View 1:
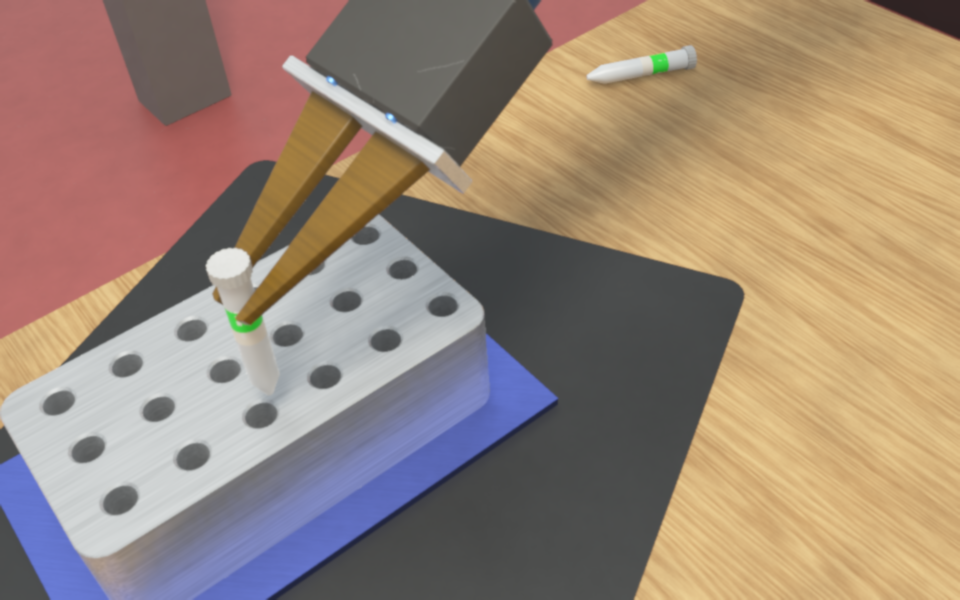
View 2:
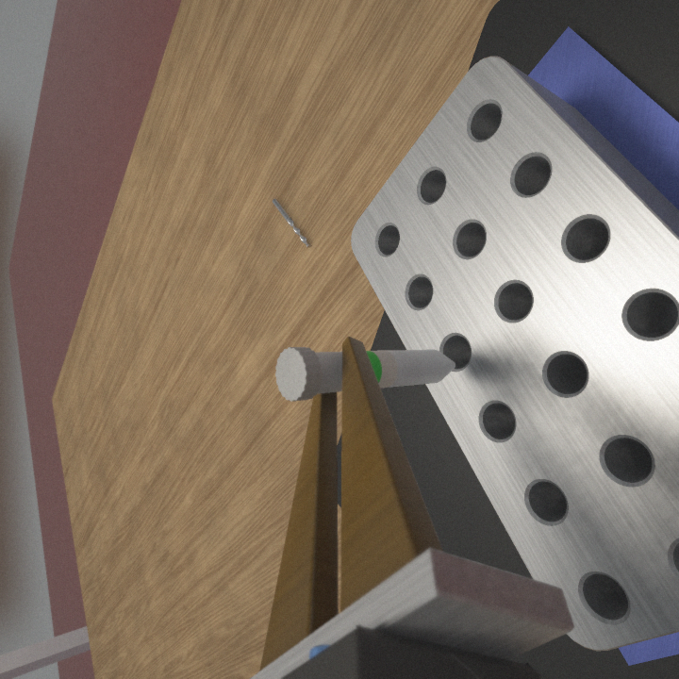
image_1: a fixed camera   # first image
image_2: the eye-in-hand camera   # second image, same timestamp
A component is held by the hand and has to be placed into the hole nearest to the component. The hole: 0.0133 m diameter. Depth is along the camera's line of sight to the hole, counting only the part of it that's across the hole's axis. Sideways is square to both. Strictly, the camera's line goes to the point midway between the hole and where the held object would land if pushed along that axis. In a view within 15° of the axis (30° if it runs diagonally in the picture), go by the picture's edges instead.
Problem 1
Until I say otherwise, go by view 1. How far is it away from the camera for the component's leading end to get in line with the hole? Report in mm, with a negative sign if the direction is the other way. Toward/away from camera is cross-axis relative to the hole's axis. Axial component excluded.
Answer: -3

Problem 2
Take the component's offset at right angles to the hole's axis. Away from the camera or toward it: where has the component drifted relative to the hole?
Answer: Away from it

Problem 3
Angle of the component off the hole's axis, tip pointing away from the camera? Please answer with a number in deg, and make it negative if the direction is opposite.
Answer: 1
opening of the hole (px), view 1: x=260, y=413
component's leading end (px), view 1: x=269, y=392
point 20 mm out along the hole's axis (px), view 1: x=250, y=382
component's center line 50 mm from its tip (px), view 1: x=242, y=308
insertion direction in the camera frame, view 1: [0.05, 0.69, 0.72]
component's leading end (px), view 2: x=452, y=365
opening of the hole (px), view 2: x=455, y=352
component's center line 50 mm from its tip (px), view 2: x=353, y=370
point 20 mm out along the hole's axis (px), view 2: x=422, y=352
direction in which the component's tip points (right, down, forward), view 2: [0.76, 0.00, 0.65]
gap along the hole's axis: 8 mm
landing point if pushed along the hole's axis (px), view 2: x=464, y=364
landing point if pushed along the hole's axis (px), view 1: x=273, y=404
